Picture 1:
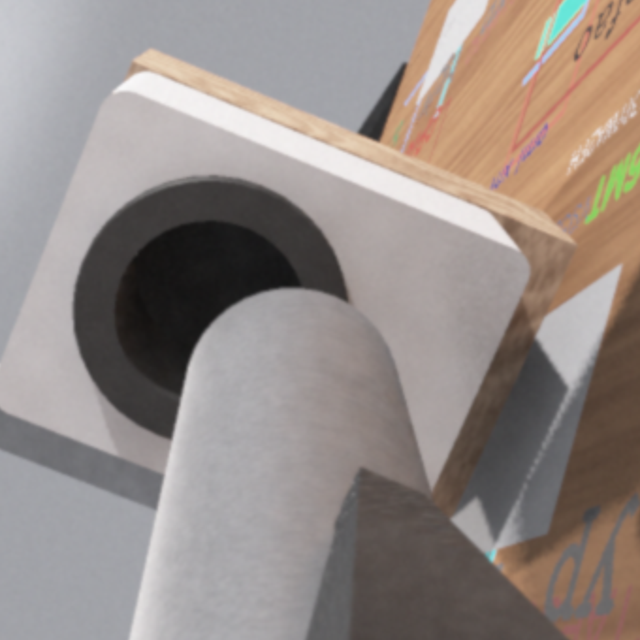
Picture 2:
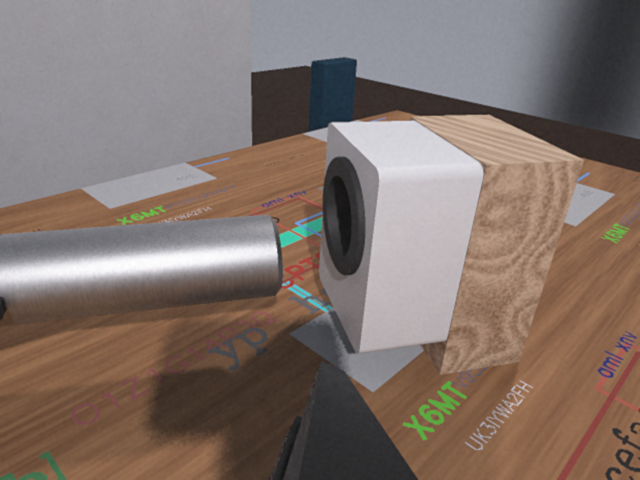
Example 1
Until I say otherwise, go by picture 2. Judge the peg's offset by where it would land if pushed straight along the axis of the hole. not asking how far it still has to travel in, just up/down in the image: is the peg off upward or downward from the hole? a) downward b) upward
a
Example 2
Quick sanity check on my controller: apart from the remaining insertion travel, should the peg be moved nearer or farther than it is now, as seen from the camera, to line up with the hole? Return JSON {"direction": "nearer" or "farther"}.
{"direction": "nearer"}
